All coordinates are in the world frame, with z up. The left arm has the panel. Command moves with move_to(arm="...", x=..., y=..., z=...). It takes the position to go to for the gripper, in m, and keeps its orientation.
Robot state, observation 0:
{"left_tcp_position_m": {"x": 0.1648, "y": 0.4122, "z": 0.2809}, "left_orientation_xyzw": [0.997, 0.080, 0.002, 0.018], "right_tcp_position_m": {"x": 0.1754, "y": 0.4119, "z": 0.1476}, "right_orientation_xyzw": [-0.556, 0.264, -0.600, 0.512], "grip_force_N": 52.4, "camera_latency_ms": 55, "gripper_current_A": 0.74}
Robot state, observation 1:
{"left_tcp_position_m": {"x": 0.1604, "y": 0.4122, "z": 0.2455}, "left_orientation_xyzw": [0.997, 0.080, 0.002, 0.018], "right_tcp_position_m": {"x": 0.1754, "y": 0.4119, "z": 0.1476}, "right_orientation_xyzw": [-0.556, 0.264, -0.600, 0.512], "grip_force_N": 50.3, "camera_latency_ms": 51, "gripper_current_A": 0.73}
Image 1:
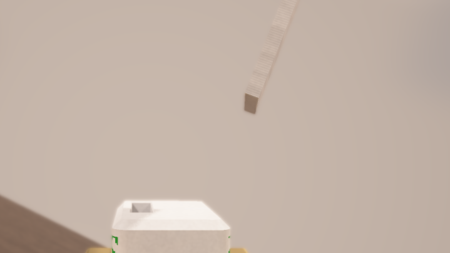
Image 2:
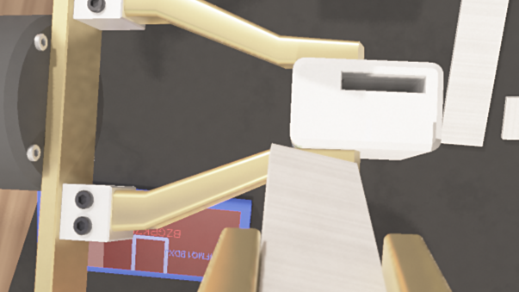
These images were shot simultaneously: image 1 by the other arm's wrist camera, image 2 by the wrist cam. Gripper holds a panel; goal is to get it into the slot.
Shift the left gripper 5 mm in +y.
move_to(arm="left", x=0.1604, y=0.4172, z=0.2455)
